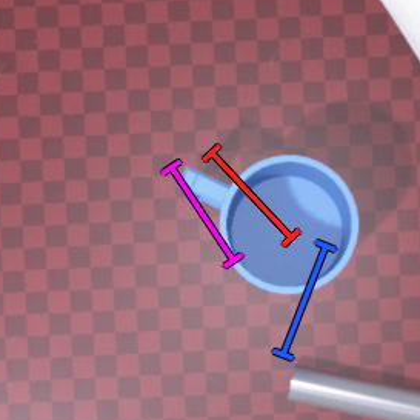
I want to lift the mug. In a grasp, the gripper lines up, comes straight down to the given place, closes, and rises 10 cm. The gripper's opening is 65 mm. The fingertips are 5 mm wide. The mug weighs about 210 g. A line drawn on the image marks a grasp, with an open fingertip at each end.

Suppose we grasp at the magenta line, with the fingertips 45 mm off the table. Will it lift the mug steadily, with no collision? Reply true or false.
false
